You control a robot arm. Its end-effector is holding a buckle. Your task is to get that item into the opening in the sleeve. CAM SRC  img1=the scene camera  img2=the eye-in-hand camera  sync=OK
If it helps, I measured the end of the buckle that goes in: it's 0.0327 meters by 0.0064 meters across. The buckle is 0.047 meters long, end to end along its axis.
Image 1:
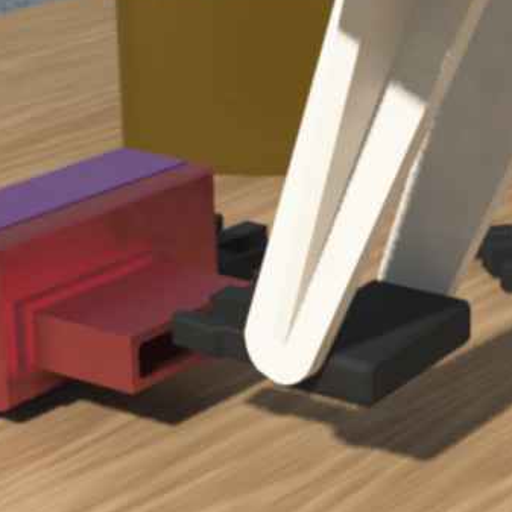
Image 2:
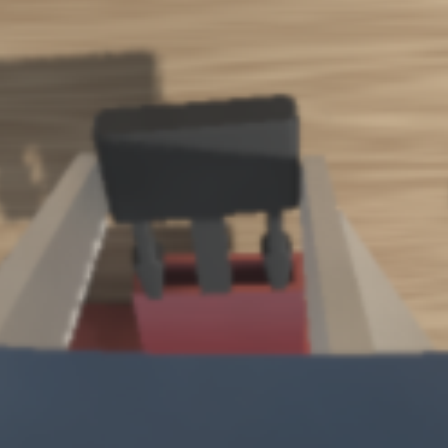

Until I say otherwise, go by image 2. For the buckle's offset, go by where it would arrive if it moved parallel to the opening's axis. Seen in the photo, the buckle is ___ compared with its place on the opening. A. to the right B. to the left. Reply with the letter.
B

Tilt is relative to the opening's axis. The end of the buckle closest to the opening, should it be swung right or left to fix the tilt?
It should be swung left.

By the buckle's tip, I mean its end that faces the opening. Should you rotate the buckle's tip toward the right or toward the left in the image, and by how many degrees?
Toward the left, 2°

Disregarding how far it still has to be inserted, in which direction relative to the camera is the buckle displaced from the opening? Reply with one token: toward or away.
toward

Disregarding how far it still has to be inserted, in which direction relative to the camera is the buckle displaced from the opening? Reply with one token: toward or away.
toward

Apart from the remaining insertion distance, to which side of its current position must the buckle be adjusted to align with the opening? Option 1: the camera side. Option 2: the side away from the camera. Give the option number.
2

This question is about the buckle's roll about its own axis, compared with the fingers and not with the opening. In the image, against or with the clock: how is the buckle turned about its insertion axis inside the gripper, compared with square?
against the clock

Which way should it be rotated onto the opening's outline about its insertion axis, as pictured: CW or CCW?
CW

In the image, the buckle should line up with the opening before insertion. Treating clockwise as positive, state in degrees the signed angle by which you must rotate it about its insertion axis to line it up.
+2°
